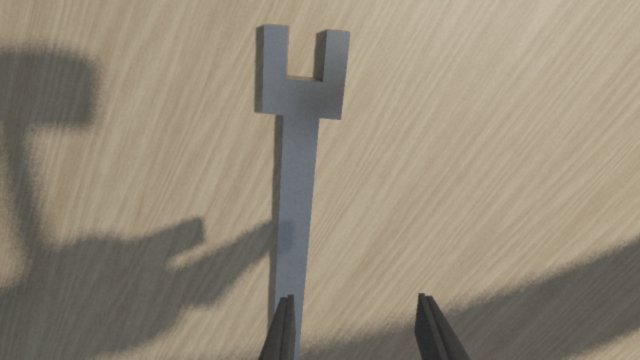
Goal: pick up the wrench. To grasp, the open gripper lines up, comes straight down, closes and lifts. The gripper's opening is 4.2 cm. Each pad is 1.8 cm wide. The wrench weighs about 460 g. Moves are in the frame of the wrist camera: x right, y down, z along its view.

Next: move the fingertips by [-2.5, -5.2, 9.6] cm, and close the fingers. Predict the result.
It's held firmly, and lifts cleanly.

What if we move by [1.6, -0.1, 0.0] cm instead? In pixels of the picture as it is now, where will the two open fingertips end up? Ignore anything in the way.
[340, 310] and [461, 308]

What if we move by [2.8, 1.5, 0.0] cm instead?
[374, 356] and [495, 355]
